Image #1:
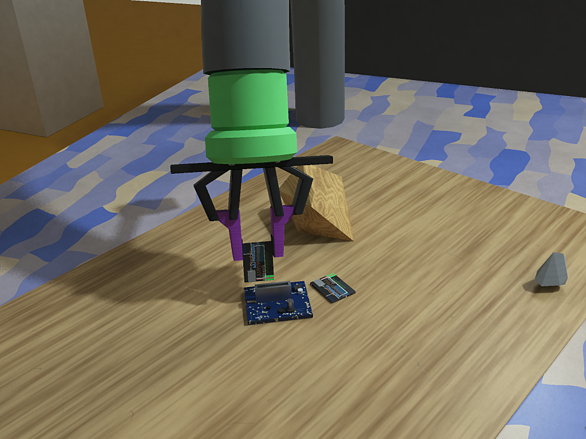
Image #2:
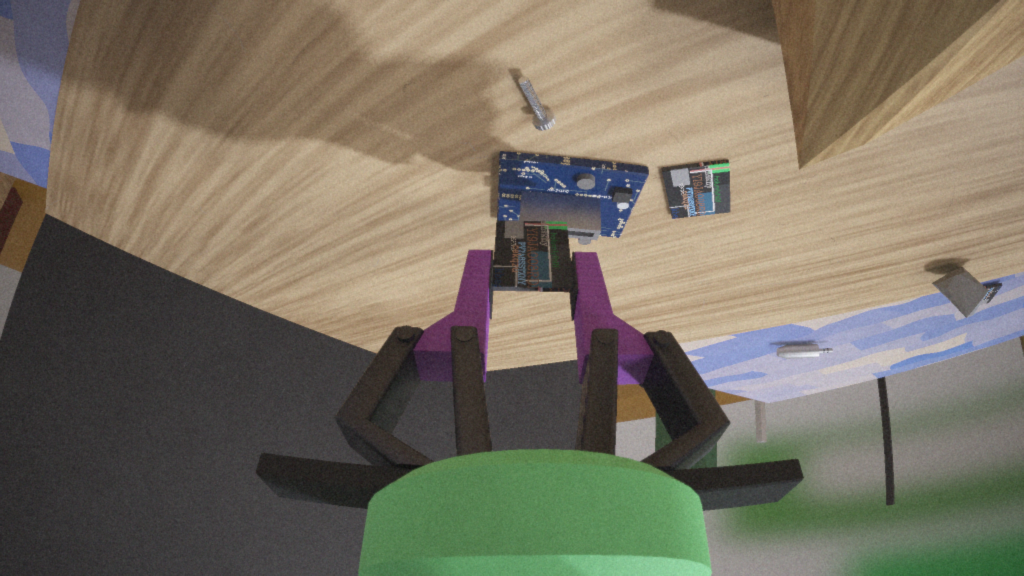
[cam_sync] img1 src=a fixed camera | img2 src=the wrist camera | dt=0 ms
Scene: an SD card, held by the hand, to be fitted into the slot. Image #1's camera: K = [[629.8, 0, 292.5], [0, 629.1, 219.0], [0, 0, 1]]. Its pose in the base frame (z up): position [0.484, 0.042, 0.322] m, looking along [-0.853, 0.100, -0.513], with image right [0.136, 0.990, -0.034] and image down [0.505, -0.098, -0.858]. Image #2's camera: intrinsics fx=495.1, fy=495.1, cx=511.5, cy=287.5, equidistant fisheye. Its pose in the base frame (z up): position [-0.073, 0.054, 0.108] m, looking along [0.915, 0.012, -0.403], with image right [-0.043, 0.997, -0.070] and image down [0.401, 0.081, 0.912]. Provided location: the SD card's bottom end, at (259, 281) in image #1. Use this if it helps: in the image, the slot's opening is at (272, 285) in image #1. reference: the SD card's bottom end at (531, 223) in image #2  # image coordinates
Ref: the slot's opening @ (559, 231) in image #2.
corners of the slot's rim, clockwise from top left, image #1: (257, 285), (287, 282), (288, 284), (257, 287)
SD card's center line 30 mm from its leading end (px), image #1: (257, 244)
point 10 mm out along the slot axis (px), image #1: (272, 275)
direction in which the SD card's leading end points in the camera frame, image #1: [0.05, 0.98, 0.17]
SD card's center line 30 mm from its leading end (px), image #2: (532, 284)
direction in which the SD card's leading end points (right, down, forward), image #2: [0.02, -0.71, 0.71]
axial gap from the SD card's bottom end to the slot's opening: 1.0 mm
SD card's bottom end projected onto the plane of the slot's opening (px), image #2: (531, 220)
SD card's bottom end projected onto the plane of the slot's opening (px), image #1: (259, 282)
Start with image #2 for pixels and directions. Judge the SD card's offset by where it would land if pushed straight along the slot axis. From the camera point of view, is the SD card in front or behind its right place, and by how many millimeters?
In front, 6.9 mm
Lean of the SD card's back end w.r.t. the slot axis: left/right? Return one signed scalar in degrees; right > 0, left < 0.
3
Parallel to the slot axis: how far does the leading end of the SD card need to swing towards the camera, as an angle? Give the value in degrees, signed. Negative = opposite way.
21
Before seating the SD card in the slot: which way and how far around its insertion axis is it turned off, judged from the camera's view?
counterclockwise 3°
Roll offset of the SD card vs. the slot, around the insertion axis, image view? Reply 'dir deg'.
ccw 3
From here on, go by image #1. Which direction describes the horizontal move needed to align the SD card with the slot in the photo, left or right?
Right
